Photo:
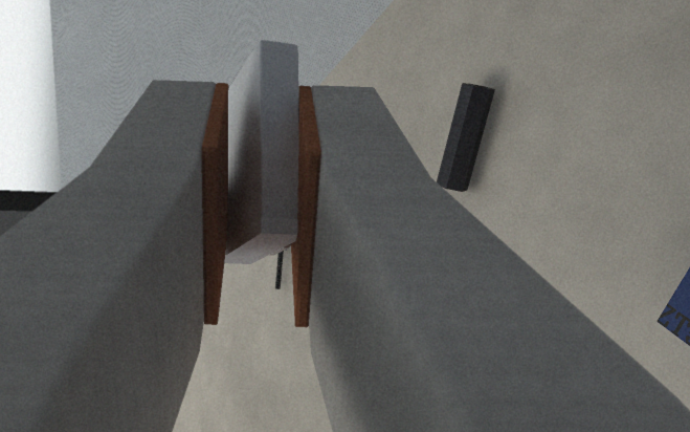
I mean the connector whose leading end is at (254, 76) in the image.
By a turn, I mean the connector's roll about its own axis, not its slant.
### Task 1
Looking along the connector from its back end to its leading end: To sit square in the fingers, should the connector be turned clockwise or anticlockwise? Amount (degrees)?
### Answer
Anticlockwise, 16°

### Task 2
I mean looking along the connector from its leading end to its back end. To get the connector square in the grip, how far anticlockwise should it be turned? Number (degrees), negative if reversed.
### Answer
-16

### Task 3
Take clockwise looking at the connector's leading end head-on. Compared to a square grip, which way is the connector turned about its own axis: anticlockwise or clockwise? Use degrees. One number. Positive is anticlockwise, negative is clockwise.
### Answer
16

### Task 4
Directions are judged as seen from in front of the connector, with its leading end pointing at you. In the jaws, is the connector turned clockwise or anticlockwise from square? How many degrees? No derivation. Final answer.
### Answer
Anticlockwise, 16°
